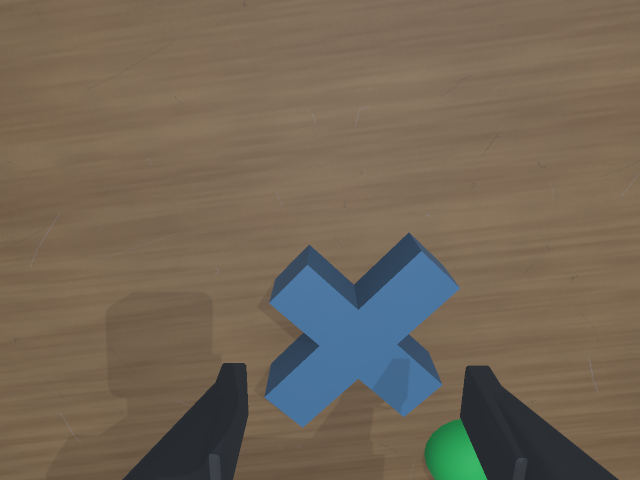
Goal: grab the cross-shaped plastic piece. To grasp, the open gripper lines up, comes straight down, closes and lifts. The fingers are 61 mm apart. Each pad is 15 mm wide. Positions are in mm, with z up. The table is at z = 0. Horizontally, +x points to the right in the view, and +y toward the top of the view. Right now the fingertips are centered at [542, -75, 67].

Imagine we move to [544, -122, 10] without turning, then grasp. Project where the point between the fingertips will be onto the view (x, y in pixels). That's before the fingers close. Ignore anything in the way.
[350, 404]

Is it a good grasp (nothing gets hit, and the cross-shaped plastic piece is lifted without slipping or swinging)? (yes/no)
no

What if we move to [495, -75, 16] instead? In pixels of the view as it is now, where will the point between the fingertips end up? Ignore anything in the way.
[226, 312]

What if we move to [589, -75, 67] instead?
[522, 391]

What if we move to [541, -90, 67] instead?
[352, 436]

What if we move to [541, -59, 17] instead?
[345, 276]

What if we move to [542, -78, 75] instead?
[356, 420]
